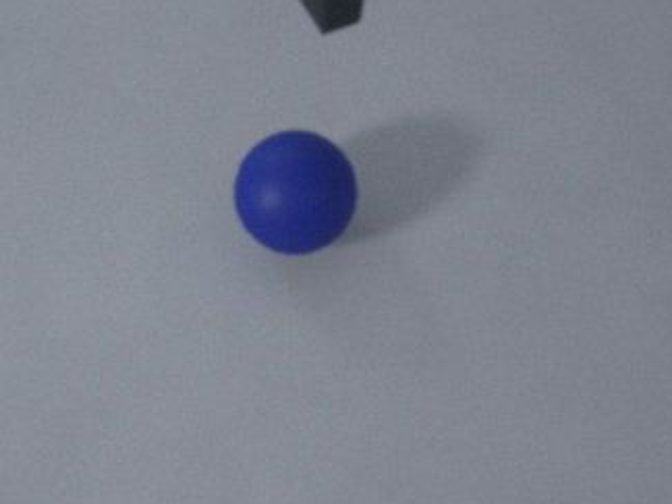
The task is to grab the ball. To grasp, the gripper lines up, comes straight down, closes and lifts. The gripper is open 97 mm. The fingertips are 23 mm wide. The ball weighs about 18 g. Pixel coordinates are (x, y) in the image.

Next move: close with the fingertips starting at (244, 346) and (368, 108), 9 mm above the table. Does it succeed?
Yes.
